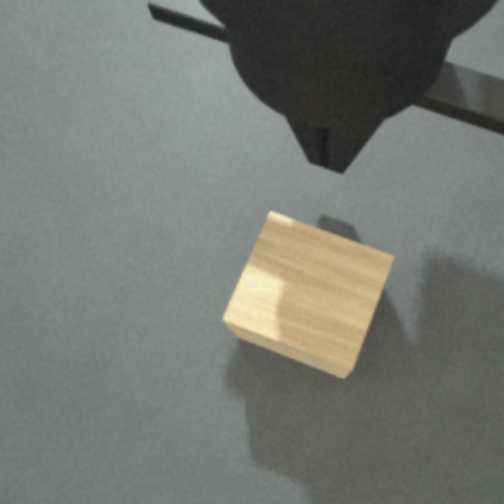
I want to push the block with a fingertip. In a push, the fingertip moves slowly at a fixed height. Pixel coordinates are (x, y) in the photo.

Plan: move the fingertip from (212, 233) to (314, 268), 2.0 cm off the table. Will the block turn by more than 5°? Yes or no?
Yes
